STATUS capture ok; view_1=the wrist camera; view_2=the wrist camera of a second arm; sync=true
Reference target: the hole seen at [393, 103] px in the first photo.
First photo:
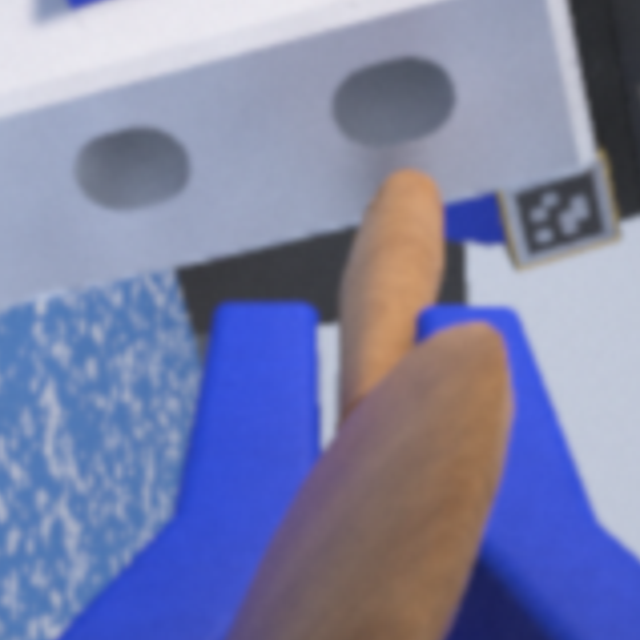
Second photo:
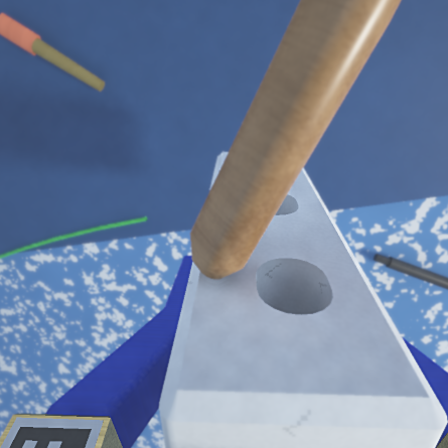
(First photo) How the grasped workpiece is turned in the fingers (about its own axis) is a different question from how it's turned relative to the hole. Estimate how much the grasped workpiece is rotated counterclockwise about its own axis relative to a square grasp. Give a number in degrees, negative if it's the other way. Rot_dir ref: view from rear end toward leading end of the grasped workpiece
-33
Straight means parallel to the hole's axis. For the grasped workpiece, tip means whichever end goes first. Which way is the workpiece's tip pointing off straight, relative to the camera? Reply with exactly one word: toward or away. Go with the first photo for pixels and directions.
away
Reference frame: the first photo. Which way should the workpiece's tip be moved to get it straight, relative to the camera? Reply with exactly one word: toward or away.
toward
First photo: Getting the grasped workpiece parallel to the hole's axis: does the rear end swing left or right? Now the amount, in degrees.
3 degrees right
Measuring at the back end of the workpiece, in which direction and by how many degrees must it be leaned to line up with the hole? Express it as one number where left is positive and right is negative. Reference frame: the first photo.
-3°
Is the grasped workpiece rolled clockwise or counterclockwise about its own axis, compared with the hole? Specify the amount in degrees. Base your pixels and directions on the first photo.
42 degrees counterclockwise
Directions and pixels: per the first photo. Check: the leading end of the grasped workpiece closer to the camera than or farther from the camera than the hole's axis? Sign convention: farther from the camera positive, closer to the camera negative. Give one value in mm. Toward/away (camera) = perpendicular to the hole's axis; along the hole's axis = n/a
+14.3
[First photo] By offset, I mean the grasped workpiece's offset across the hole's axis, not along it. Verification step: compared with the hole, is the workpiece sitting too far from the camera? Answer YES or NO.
YES
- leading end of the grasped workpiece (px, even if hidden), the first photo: (402, 206)
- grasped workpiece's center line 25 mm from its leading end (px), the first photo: (396, 247)
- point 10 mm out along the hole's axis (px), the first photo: (399, 146)
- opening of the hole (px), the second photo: (292, 282)
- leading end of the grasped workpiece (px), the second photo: (207, 265)
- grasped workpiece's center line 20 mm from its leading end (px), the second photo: (263, 161)
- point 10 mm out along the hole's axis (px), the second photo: (298, 228)
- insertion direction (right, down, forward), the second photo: [0.00, 0.89, 0.46]
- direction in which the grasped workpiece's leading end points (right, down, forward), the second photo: [-0.43, 0.80, 0.43]
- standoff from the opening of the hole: 1.4 mm
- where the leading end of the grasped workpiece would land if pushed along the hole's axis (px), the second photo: (208, 272)
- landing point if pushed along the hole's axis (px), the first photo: (401, 199)
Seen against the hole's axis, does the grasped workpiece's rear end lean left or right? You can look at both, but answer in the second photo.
right
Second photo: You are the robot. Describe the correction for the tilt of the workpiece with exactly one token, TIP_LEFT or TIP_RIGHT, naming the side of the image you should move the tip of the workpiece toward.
TIP_RIGHT
